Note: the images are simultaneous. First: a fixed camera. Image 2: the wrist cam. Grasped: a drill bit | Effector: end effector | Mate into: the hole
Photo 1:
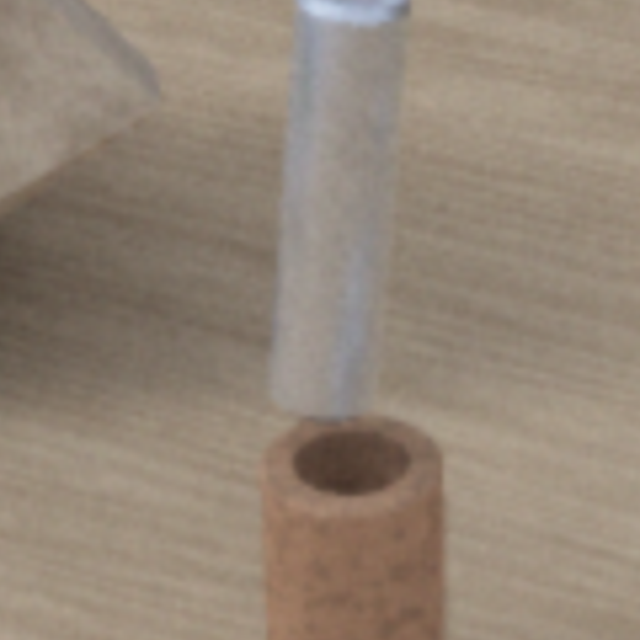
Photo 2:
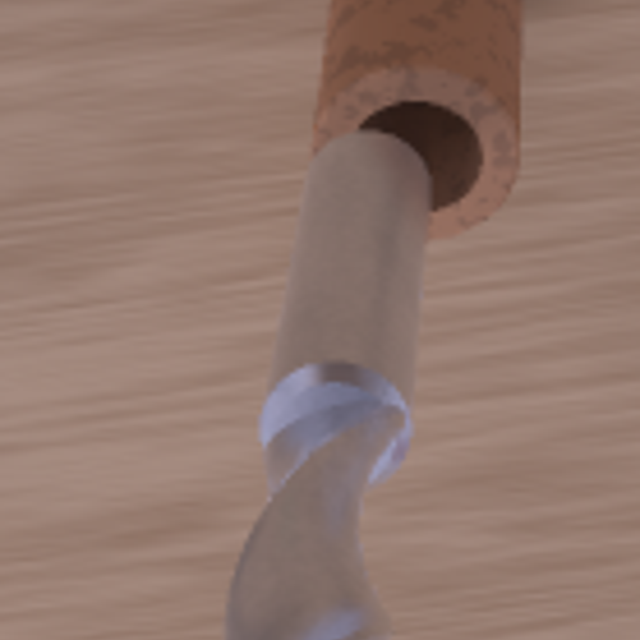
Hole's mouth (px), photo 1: [351, 461]
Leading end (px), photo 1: [322, 404]
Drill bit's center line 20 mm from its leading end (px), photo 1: [337, 201]
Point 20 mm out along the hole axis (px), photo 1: [345, 275]
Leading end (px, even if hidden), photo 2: [368, 184]
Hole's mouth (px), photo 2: [415, 157]
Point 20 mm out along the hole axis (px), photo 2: [405, 308]
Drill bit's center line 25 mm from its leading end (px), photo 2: [348, 332]
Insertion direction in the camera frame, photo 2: [-0.02, -0.43, 0.90]
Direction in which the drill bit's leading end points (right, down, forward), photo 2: [-0.03, -0.28, 0.96]
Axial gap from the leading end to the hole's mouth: 4.7 mm
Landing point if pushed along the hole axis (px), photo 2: [371, 151]
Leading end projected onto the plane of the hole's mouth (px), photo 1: [323, 446]

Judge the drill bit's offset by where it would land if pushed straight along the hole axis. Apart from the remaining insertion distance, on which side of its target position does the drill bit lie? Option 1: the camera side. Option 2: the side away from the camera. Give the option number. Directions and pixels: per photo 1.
2

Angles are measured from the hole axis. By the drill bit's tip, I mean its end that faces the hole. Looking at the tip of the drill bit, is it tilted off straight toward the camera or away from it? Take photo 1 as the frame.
Toward

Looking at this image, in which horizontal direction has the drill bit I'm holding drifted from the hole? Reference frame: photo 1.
To the left.

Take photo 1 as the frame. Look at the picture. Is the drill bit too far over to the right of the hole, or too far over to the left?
left

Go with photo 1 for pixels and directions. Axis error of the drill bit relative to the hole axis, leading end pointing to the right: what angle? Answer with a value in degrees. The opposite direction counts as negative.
-5.8

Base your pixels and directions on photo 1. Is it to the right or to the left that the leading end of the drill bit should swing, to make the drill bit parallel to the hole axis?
Right
